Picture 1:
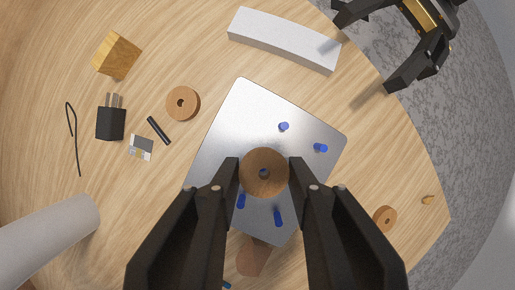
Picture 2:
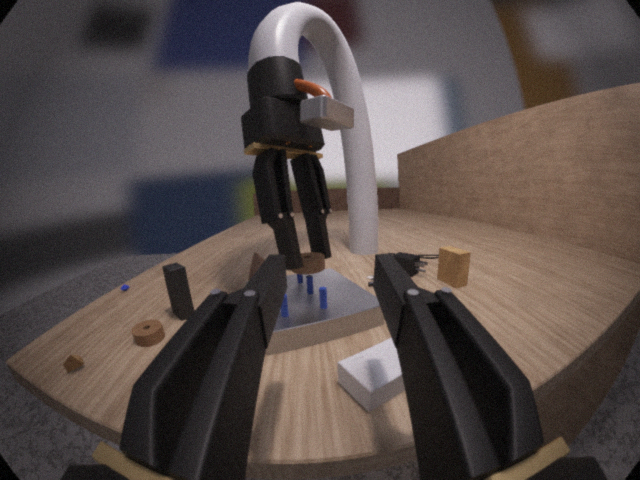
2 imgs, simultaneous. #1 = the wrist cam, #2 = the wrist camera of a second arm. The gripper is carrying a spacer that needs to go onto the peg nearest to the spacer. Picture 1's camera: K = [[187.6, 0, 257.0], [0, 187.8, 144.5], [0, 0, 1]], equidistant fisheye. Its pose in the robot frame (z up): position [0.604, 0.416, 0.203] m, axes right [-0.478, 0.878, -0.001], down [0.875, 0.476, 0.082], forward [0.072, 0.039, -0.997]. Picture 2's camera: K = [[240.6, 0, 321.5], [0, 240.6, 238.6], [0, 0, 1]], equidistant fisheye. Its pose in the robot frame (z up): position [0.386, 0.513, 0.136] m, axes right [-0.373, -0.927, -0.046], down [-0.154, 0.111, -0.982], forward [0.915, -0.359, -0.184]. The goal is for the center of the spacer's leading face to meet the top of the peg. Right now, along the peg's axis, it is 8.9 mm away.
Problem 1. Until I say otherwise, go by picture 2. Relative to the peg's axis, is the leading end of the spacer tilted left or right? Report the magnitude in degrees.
1° right
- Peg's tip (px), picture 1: [262, 167]
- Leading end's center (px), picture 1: [263, 170]
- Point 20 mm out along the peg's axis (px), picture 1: [262, 172]
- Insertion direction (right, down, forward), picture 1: [0.00, -0.08, 1.00]
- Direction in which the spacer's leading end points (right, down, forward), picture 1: [-0.03, -0.08, 1.00]
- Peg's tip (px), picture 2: [309, 276]
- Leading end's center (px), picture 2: [308, 268]
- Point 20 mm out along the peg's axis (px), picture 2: [308, 259]
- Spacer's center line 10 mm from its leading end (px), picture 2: [307, 260]
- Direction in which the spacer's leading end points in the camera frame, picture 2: [0.06, 0.98, 0.21]
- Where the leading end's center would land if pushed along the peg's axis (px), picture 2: [308, 276]
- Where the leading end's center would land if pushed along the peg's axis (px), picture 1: [262, 167]
